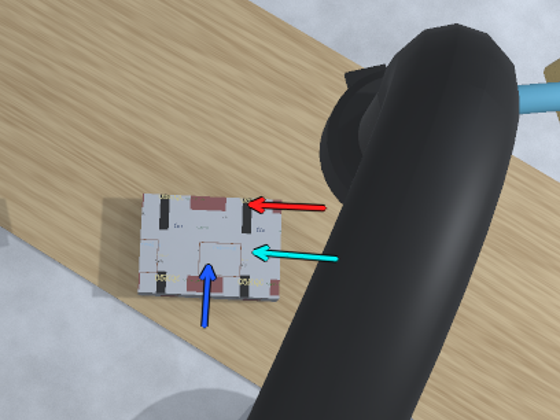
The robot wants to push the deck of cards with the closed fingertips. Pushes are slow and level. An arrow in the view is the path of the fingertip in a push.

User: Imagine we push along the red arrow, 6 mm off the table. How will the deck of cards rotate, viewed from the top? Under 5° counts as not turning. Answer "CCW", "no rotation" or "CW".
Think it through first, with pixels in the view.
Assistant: The push goes from (323, 208) to (251, 204).
In the view, it goes mostly left.
The center of mass is at (209, 247).
The push's line passes above the center of mass.
Pushing left, above the center of mass, turns it counterclockwise.
Answer: CCW
